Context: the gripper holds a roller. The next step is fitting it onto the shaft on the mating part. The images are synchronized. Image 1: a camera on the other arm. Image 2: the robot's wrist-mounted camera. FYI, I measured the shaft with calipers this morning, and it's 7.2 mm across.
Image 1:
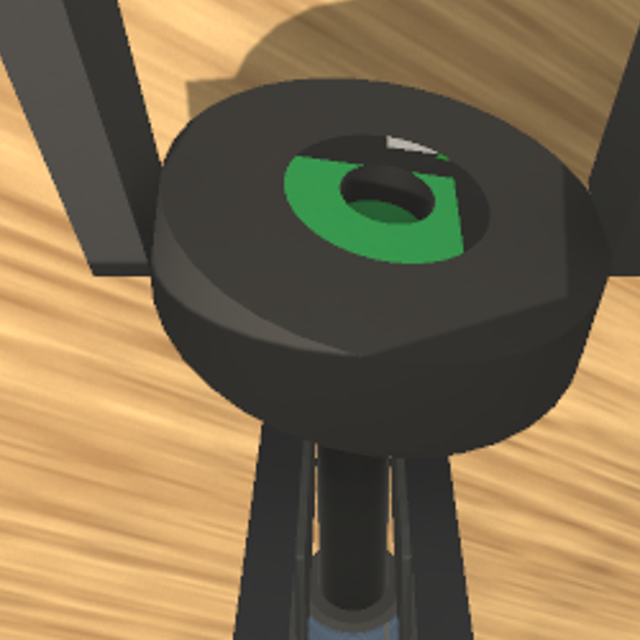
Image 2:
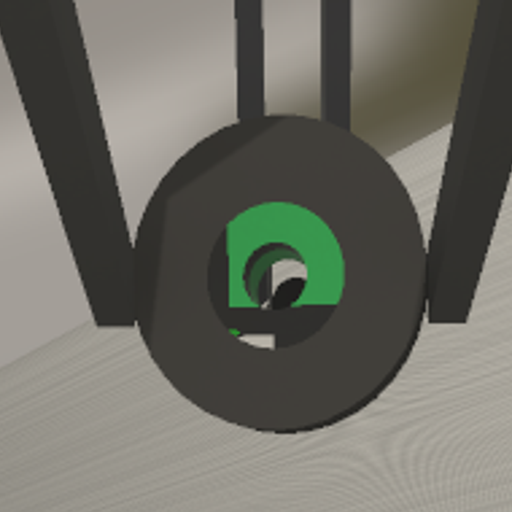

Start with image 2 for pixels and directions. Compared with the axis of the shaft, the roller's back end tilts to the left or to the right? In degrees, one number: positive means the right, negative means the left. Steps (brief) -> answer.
Leading end at (287, 291)
10 mm back along its center line: (275, 276)
If it were straight, that would be at (287, 283)
The difference has a component of 12.5 px to the left
At about 7.63 px/mm, that's 12.5 / 7.63 = 1.6 mm
Its back end leans asin(1.6 / 10) = 9° that way, so its leading end points to the right
So: -9
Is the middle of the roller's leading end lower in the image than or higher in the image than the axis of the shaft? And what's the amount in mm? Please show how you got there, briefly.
Leading end at (287, 291), shaft at (296, 303)
Gap along the axis ≈ 3.6 mm
Pushed straight on, it lands at (287, 294)
Its miss has a component of 9.2 px toward the top of the picture
Scale that way ≈ 7.33 px/mm
Offset = 9.2 / 7.33 = 1.3 mm
So: Higher, 1.3 mm
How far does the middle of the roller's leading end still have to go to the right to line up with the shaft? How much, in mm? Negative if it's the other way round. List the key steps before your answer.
Leading end at (287, 291), shaft at (296, 303)
Gap along the axis ≈ 3.6 mm
Pushed straight on, it lands at (287, 294)
Its miss has a component of 9.4 px to the left
Scale that way ≈ 6.92 px/mm
Offset = 9.4 / 6.92 = 1.4 mm
So: 1.4
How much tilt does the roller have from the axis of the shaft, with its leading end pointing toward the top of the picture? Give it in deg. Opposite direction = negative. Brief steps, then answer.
Leading end at (287, 291)
10 mm back along its center line: (275, 276)
If it were straight, that would be at (287, 283)
The difference has a component of 6.9 px toward the top of the picture
At about 8.12 px/mm, that's 6.9 / 8.12 = 0.8 mm
Its back end leans asin(0.8 / 10) = 5° that way, so its leading end points toward the bottom of the picture
So: -5
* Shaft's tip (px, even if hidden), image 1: (353, 308)
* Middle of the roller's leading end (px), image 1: (367, 284)
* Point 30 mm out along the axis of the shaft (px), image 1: (353, 8)
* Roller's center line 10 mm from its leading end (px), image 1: (387, 195)
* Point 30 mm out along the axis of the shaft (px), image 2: (300, 278)
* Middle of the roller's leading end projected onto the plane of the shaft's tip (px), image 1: (367, 317)
